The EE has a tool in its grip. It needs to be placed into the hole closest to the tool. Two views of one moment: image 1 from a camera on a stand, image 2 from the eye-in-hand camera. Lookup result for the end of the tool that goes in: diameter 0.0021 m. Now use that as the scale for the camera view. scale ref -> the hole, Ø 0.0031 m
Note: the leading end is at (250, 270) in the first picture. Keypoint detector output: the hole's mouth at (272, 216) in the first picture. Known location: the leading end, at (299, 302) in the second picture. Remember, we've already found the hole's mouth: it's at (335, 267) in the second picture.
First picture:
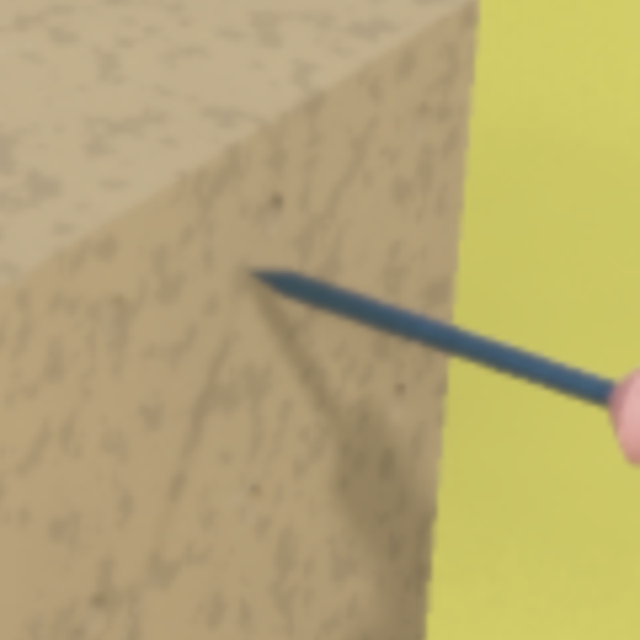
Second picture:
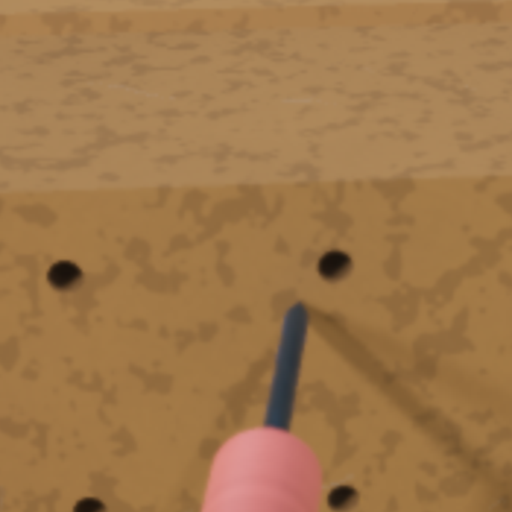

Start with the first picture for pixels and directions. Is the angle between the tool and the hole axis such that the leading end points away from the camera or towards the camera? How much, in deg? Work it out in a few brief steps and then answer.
Leading end at (250, 270)
20 mm back along its center line: (500, 357)
If it were straight, that would be at (514, 348)
The difference has a component of 9.9 px towards the camera
At about 5.65 px/mm, that's 9.9 / 5.65 = 1.8 mm
Its back end leans asin(1.8 / 20) = 5° that way, so its leading end points away from the camera
=> 5 deg away
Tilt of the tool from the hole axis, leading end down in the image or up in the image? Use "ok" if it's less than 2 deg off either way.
up
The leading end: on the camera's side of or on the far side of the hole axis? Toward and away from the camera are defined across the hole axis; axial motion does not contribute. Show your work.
The first picture: leading end at (250, 270), hole at (272, 216)
The second picture: leading end at (299, 302), hole at (335, 267)
Let g be the gap along the axis, d the offset away from the first picture's camera, and s the offset downward in the first picture
s ≈ 4.2 mm
In the first picture it looks -0.5 mm out along the axis: 0.91 g + 0.4 d = -0.5
In the second picture it looks -3.3 mm across the axis (right is positive): 0.88 d - 0.48 s = -3.3
Solving: g = 0.1 mm, d = -1.5 mm
=> camera's side
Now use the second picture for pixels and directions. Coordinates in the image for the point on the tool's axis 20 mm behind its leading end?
(280, 407)
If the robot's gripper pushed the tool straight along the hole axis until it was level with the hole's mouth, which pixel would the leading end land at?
(299, 302)
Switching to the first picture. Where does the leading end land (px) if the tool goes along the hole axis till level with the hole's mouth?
(248, 270)
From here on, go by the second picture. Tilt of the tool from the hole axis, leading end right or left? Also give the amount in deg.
6 deg right
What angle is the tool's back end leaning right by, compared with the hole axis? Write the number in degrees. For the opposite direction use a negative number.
-6
